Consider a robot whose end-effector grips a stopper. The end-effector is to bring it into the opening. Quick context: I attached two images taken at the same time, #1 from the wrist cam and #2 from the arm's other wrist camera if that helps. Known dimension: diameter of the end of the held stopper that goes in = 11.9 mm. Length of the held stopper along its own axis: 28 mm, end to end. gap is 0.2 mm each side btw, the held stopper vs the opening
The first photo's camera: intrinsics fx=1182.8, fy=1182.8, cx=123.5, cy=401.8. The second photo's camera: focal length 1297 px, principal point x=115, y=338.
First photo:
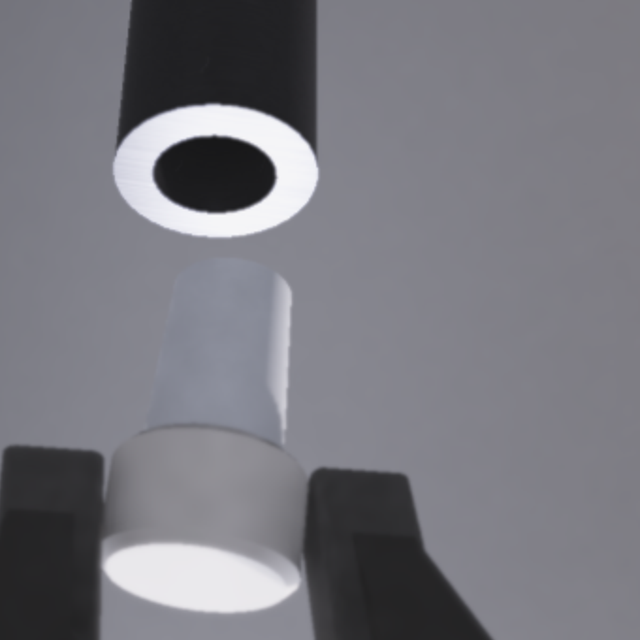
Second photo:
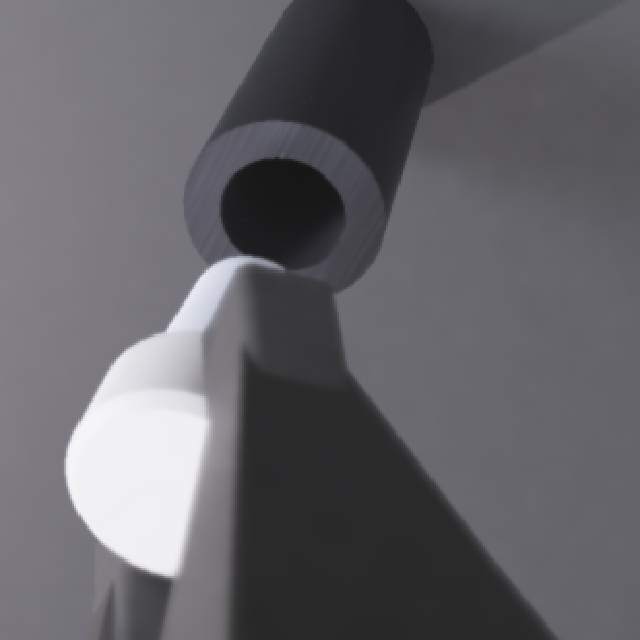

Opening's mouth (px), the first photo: x=214, y=176
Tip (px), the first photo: x=232, y=291
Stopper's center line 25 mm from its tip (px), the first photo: x=199, y=544
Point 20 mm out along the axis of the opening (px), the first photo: x=204, y=352
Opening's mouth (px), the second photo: x=281, y=215
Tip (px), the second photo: x=250, y=310
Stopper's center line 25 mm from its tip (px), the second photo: x=183, y=471
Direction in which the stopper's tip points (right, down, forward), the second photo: [0.28, -0.49, 0.82]
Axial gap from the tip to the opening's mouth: 13.8 mm
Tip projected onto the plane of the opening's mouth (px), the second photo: x=281, y=236
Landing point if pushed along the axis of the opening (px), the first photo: x=237, y=172
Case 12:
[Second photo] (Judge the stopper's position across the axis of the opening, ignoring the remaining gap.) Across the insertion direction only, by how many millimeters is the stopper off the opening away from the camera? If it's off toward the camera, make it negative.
+2.2 mm
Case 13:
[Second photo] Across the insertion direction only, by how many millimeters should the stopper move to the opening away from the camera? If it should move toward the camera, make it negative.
-2.2 mm
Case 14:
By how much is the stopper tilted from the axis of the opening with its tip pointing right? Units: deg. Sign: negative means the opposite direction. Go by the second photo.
0
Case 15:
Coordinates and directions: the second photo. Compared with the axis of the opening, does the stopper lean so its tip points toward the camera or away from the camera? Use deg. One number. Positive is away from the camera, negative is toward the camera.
4
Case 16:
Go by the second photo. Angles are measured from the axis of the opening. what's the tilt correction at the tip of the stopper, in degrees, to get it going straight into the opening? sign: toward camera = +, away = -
+4°
